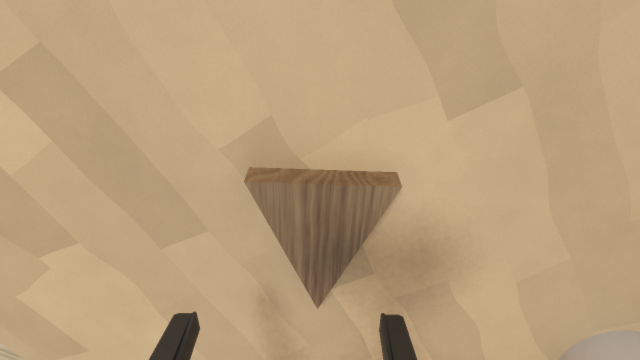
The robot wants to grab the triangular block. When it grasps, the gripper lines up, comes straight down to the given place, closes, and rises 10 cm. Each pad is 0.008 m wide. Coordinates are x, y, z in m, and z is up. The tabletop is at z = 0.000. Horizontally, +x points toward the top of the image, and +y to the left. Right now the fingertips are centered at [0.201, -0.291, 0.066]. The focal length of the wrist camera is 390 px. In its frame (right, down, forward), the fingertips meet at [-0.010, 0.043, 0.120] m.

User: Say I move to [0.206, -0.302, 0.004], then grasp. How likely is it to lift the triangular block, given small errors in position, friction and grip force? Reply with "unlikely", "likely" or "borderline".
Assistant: unlikely
